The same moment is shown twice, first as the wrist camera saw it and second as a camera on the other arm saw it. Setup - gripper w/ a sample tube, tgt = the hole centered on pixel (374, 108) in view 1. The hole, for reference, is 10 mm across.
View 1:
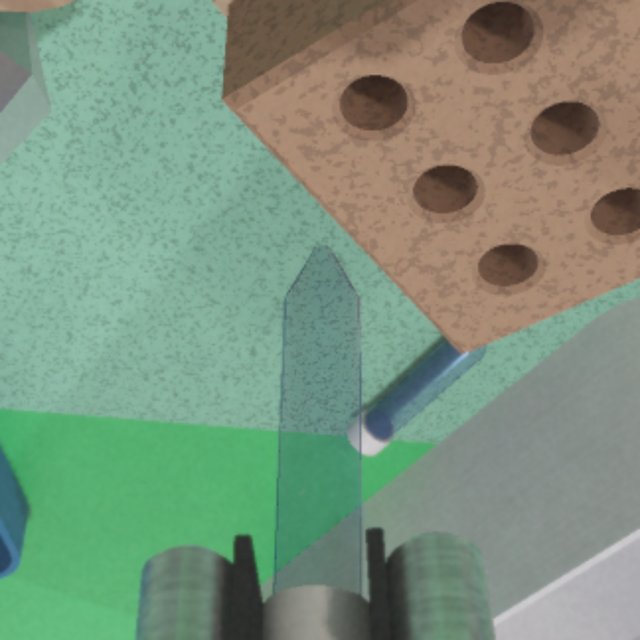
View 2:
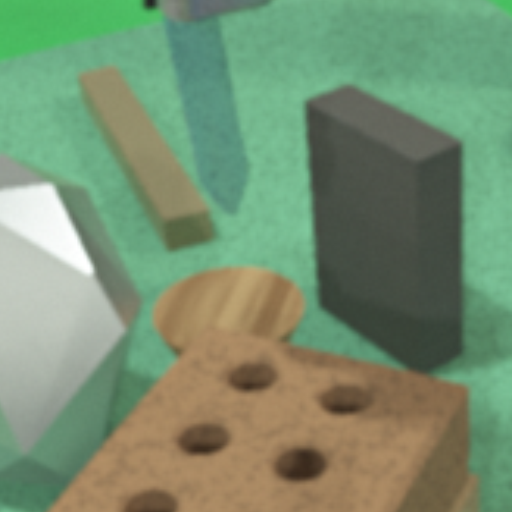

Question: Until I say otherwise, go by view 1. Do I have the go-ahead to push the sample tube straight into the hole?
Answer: No. Tilt the sample tube's rear end 5° toward the camera, pivoting on its leading end. Shift the sample tube 7.5 mm right and 3.2 mm away from the camera. Then guide it straight in.
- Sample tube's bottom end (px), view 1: [322, 250]
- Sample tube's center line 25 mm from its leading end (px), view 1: [320, 415]
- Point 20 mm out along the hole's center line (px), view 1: [378, 201]
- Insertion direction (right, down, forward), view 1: [0.02, -0.77, 0.63]
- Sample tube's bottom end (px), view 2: [232, 212]
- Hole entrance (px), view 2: [252, 372]
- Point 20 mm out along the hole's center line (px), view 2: [242, 289]
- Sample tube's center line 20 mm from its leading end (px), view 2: [212, 121]
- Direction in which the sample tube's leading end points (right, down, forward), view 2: [0.14, 0.70, 0.70]
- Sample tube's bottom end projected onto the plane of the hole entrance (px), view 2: [246, 349]
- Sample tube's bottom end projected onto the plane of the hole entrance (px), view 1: [321, 92]
